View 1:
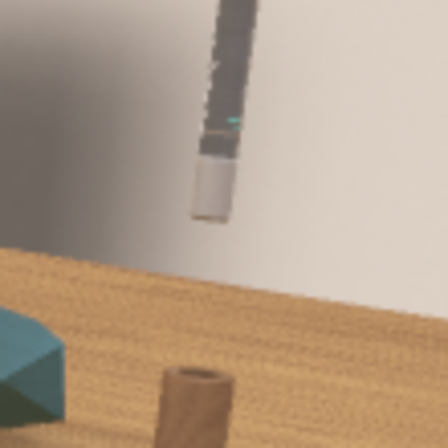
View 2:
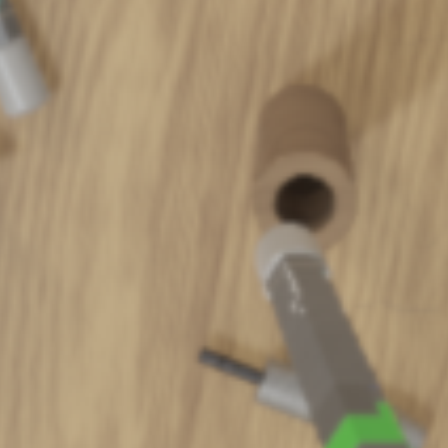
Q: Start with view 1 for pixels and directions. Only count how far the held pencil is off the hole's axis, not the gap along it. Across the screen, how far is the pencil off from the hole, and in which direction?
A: 2.3 mm to the left

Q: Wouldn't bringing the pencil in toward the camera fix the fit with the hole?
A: No

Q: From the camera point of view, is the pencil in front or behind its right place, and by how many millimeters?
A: In front, 2.8 mm

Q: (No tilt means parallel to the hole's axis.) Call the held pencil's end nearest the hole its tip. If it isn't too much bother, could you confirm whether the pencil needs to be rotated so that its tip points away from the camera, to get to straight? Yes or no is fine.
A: Yes
